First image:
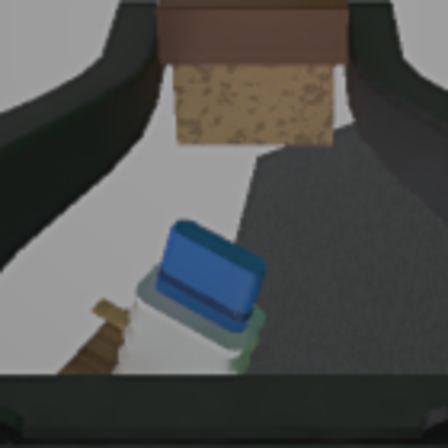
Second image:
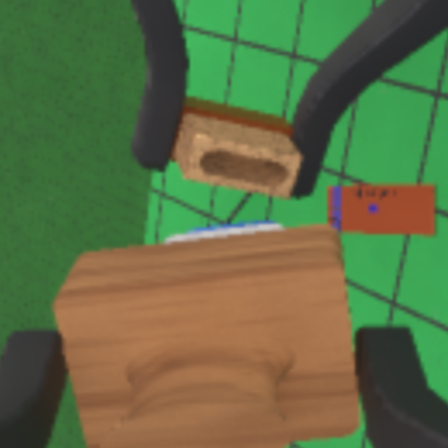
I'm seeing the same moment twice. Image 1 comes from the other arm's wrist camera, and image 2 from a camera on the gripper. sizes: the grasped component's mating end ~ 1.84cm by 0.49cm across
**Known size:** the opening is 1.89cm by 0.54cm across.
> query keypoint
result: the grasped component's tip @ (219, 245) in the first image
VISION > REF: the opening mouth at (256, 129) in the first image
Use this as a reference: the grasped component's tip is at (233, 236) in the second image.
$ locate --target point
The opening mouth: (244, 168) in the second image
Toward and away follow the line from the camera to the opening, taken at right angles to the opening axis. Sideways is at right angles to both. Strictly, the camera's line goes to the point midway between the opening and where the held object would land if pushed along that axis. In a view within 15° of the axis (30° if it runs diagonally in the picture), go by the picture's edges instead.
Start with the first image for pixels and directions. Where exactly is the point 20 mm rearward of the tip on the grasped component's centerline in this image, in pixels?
(193, 328)

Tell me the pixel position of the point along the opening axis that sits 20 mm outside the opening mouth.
(258, 231)

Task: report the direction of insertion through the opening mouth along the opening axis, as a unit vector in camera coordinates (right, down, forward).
[0.00, -0.88, -0.48]

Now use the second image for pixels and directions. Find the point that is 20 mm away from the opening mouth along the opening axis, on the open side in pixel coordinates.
(266, 205)

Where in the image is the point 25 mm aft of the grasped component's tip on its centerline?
(223, 288)

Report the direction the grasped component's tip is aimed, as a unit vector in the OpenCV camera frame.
[0.05, -0.43, 0.90]

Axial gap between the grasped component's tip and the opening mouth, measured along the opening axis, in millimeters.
26.9 mm

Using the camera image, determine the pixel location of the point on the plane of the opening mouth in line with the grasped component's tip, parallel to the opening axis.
(207, 183)

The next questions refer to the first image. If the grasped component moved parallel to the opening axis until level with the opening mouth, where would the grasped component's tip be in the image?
(213, 112)

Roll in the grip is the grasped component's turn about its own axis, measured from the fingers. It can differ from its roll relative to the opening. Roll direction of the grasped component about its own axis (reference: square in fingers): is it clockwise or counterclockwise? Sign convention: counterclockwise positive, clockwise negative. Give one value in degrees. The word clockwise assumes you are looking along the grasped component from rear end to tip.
8

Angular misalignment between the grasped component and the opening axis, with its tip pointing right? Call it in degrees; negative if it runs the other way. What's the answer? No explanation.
16

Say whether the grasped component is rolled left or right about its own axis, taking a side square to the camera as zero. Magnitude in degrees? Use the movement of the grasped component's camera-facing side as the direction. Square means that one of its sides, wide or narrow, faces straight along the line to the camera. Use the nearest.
left, 16°

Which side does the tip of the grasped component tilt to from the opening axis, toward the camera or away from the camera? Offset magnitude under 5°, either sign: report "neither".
neither

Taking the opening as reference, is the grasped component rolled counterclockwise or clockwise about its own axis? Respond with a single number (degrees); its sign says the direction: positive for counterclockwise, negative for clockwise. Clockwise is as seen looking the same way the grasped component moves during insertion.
24

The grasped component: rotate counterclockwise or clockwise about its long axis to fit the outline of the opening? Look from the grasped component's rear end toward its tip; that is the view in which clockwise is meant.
clockwise

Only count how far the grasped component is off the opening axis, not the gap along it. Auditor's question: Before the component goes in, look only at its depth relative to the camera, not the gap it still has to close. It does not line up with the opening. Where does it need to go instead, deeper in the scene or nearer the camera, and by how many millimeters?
Nearer the camera, 5.1 mm

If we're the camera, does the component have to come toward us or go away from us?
toward us

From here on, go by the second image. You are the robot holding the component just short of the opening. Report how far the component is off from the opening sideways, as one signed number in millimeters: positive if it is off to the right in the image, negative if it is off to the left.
-8.1 mm
